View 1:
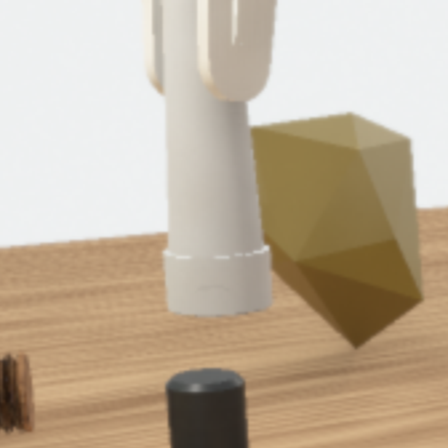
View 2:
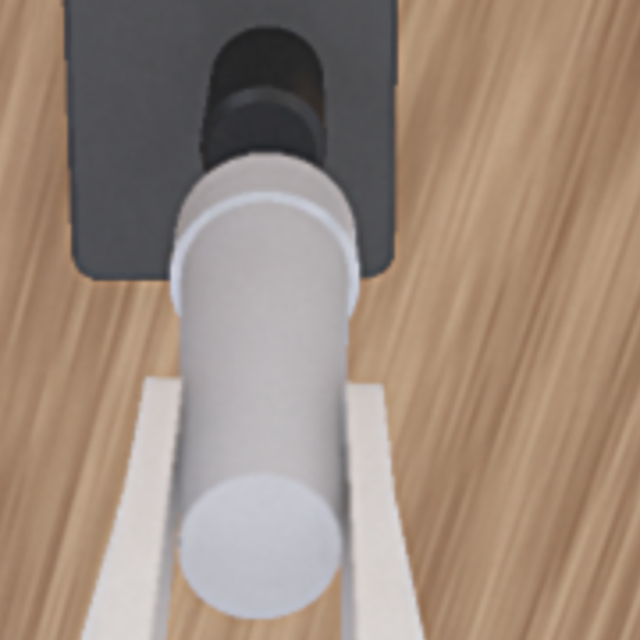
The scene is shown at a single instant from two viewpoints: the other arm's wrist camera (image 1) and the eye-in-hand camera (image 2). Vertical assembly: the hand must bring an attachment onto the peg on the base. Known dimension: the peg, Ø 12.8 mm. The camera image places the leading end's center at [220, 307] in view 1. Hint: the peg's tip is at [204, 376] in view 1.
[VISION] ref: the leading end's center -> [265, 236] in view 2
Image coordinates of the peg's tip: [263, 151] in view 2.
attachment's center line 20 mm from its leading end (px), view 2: [264, 338]
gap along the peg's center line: 10.4 mm
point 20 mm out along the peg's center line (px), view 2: [258, 234]
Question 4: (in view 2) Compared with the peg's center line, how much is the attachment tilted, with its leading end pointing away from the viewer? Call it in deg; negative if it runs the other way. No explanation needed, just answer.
-0.2
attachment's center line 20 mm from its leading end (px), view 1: [211, 180]
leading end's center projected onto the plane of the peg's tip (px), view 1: [224, 370]
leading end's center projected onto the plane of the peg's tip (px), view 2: [267, 193]
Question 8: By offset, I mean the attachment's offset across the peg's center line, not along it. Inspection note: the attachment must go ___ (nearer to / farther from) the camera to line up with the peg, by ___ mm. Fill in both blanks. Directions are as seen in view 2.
Nearer to, 4.5 mm
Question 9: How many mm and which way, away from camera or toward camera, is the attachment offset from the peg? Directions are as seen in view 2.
4.5 mm away from the camera.
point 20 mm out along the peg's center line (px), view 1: [195, 251]
